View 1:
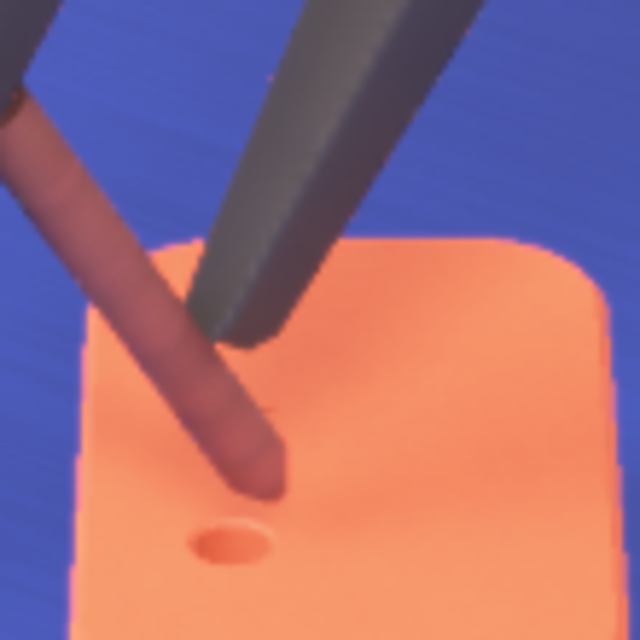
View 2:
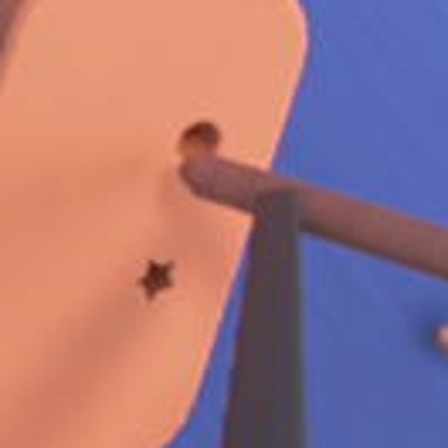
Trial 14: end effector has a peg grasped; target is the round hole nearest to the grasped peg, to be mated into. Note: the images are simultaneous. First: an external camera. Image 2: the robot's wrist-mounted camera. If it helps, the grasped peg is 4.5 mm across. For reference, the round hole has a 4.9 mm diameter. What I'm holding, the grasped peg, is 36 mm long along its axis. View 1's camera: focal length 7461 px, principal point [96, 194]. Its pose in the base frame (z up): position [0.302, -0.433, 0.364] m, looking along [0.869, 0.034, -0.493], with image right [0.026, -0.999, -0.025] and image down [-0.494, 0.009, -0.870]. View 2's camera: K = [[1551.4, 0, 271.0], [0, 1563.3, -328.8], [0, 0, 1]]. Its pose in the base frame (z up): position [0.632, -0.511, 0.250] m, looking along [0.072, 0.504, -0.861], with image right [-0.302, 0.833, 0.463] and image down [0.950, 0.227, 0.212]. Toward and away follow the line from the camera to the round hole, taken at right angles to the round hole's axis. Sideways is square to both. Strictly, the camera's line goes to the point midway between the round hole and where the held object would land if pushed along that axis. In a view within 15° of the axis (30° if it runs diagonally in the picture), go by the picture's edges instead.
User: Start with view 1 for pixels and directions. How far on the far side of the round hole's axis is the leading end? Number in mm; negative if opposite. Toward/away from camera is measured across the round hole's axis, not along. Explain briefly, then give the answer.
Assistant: View 1: leading end at [276, 492], round hole at [232, 541]
View 2: leading end at [182, 168], round hole at [199, 144]
Let g be the gap along the axis, d the offset away from view 1's camera, and s the offset to the right in view 1
s ≈ 2.8 mm
In view 1 it looks 3.0 mm out along the axis: 0.85 g + 0.53 d = 3.0
In view 2 it looks -2.8 mm across the axis (right is positive): -0.81 d - 0.59 s = -2.8
Solving: g = 2.6 mm, d = 1.4 mm
Answer: 1.4
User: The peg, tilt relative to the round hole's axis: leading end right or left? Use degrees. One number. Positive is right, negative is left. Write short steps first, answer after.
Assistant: Leading end at [276, 492]
30 mm back along its center line: [44, 176]
If it were straight, that would be at [270, 66]
The difference has a component of 227.0 px left
At about 16.79 px/mm, that's 227.0 / 16.79 = 13.5 mm
Its back end leans asin(13.5 / 30) = 27° that way, so its leading end points right
Answer: 27
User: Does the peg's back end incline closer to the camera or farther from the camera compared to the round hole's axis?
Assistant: closer
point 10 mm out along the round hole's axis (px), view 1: [229, 403]
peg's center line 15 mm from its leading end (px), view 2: [308, 209]
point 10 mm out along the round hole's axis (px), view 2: [242, 193]
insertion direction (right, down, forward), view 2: [-0.46, -0.21, 0.86]
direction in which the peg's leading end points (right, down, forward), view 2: [-0.84, -0.09, 0.54]
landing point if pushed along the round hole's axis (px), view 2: [172, 155]
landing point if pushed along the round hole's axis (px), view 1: [277, 528]
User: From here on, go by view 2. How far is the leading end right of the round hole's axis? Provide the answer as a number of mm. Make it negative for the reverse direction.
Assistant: -2.8
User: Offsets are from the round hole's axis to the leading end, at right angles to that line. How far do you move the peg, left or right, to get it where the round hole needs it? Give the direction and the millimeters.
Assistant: 2.8 mm right
